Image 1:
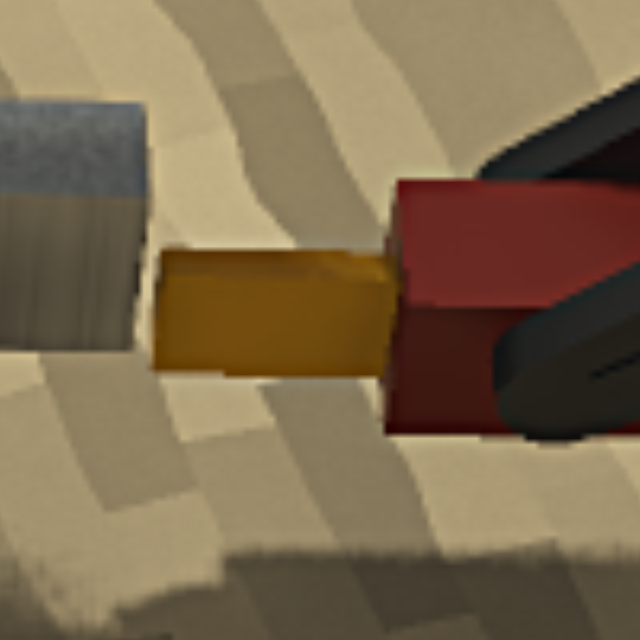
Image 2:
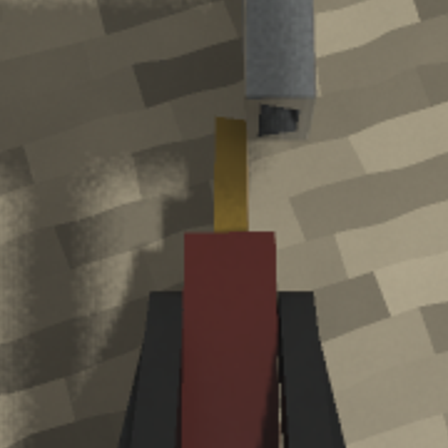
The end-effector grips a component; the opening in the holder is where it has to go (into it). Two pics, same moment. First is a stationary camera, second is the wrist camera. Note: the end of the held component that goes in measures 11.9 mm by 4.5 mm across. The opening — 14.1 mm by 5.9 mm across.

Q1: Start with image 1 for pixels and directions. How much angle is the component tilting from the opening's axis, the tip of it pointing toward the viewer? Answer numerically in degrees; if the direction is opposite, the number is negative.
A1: 0

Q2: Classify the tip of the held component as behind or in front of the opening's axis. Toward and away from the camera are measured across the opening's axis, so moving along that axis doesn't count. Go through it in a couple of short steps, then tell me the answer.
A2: Image 1: tip at (156, 303), opening at (139, 228)
Image 2: tip at (232, 129), opening at (278, 120)
Let g be the gap along the axis, d the offset away from image 1's camera, and s the offset downward in image 1
s ≈ 5.7 mm
In image 1 it looks 1.4 mm out along the axis: 1.0 g - 0.09 d = 1.4
In image 2 it looks -7.1 mm across the axis (right is positive): 0.65 d - 0.76 s = -7.1
Solving: g = 1.0 mm, d = -4.3 mm
So: in front
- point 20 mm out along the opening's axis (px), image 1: (393, 234)
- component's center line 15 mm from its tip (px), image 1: (349, 306)
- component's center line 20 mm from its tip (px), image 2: (232, 258)
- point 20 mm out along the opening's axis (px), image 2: (280, 250)
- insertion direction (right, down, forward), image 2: [0.00, -0.92, 0.38]
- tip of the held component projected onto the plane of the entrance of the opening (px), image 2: (232, 123)
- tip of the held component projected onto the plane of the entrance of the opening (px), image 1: (142, 302)

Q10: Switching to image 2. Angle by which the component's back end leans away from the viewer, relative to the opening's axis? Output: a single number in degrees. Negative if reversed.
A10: 0
